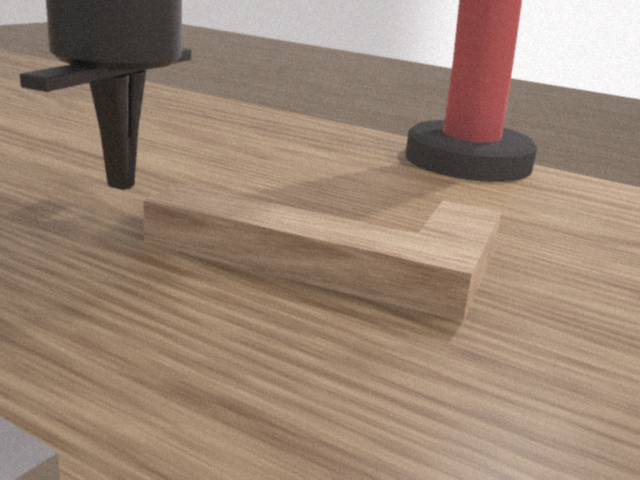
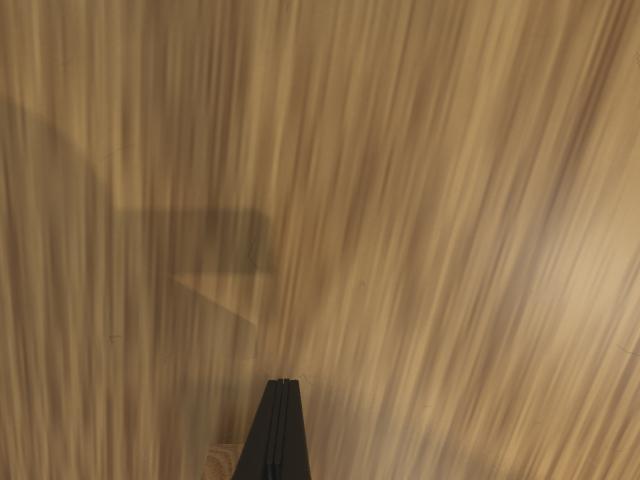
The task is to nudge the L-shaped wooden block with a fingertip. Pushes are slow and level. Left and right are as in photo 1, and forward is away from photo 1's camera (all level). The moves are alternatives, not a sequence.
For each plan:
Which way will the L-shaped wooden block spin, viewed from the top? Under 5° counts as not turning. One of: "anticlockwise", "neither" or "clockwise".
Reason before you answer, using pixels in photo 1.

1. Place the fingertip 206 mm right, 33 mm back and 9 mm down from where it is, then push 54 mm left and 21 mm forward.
Center of mass: (346, 245)
Path: (536, 258) to (419, 233)
Looking along the push, its line passes 45 mm right of the center of mass.
Pushing on the right turns it counterclockwise.
Answer: anticlockwise

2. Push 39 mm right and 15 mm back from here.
Center of mass: (346, 245)
Path: (121, 186) to (192, 202)
The line of the push goes through the center of mass.
That leaves almost no lever to turn it.
Answer: neither
